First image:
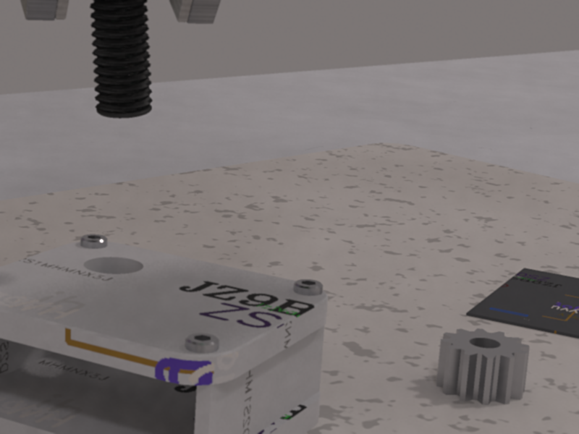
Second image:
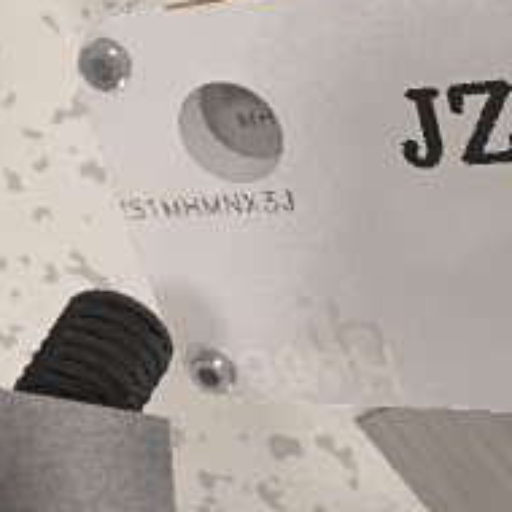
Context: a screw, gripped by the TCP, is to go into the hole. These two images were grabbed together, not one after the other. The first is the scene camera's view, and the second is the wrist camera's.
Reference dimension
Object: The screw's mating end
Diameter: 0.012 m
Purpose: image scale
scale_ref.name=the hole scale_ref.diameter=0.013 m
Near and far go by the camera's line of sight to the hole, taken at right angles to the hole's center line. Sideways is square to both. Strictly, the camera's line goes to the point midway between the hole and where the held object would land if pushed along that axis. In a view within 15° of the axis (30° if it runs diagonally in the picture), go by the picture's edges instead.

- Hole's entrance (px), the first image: (113, 265)
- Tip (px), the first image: (124, 110)
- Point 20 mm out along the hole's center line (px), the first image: (116, 175)
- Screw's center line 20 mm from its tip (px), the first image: (119, 16)
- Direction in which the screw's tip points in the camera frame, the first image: [0.01, 0.93, 0.35]
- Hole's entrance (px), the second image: (229, 133)
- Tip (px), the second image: (120, 330)
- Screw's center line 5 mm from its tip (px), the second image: (99, 365)
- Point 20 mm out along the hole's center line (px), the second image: (150, 226)
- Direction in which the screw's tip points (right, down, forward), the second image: [0.48, -0.70, 0.53]
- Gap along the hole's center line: 35 mm
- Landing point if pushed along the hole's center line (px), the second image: (263, 155)
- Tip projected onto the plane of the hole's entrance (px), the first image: (118, 271)

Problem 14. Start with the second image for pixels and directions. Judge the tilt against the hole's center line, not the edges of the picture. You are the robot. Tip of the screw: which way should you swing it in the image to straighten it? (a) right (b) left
a

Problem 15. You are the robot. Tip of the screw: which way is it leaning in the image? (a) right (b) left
b

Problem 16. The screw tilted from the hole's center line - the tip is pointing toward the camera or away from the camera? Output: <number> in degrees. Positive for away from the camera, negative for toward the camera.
-6

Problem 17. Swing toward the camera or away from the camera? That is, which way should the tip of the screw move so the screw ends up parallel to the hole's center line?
Away
